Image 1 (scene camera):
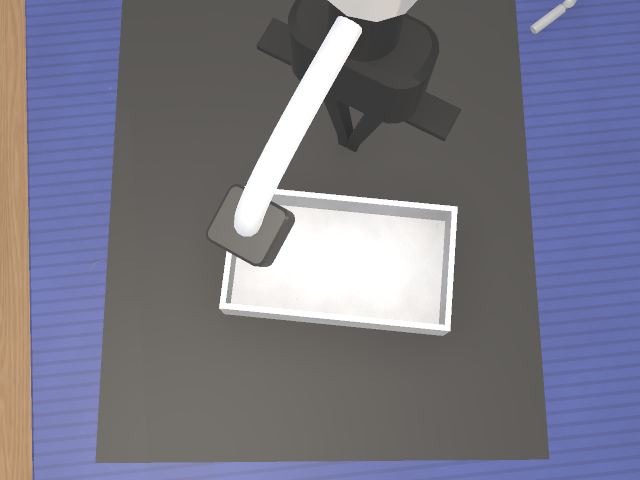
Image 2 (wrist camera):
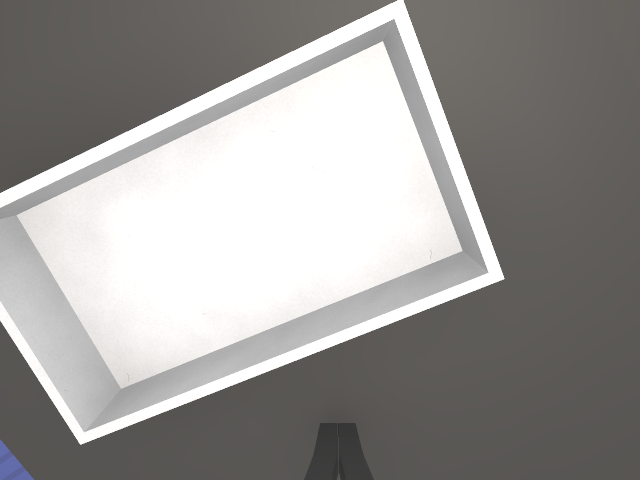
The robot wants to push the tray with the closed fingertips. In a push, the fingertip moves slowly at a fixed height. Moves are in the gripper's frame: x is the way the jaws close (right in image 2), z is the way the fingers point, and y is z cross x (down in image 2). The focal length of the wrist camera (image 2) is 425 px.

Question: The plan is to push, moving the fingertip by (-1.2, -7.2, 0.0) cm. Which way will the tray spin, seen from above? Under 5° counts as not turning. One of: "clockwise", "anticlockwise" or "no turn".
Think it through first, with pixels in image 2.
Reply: The push goes from (337, 432) to (303, 272).
In image 2, it goes mostly up.
The center of mass is at (234, 236). Projected to the push's height, it's at (237, 233).
The push's line passes right of the center of mass.
Pushing up, right of the center of mass, turns it counterclockwise.
Answer: anticlockwise
